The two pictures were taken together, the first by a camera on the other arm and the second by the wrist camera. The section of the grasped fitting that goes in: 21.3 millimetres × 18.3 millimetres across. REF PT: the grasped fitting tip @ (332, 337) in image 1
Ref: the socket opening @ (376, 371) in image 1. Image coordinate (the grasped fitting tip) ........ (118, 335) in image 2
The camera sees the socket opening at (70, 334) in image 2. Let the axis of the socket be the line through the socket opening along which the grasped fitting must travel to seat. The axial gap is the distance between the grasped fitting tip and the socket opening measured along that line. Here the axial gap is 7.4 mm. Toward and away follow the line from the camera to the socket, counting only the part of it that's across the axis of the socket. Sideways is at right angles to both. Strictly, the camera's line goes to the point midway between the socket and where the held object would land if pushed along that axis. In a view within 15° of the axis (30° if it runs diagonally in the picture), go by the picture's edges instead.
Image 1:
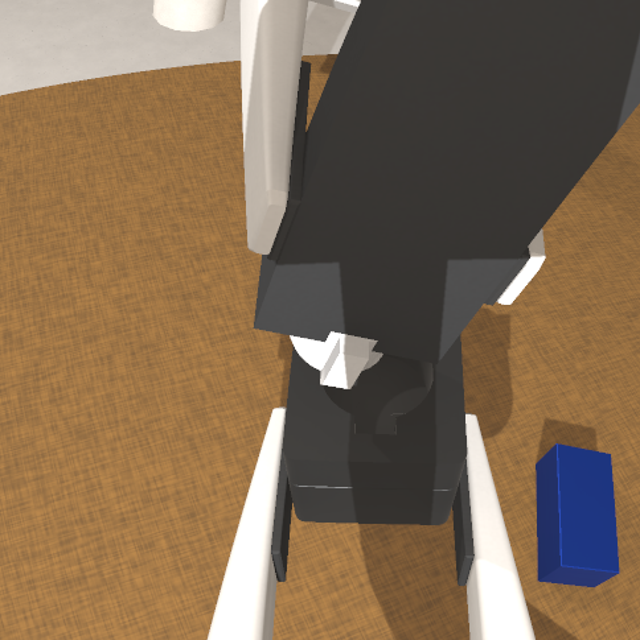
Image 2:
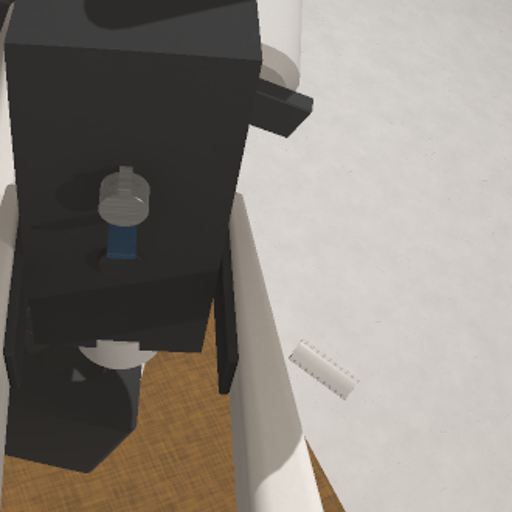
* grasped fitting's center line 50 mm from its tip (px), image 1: (452, 118)
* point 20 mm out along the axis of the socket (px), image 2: (101, 287)
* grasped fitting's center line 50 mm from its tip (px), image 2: (126, 169)
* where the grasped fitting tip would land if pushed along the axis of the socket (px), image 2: (107, 351)
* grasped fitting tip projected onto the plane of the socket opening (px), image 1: (333, 362)
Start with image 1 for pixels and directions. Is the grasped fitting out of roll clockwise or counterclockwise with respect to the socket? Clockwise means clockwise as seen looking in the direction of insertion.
counterclockwise
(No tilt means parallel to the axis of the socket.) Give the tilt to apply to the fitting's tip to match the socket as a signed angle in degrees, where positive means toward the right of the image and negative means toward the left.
+18°
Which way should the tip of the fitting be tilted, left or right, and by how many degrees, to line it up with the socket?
Right, 18 degrees
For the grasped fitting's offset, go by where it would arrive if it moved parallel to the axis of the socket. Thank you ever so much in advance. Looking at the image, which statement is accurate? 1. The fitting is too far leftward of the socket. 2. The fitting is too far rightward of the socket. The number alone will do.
1
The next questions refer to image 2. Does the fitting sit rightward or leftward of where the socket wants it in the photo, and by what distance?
Rightward, 8.1 mm
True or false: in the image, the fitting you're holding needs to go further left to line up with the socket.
True
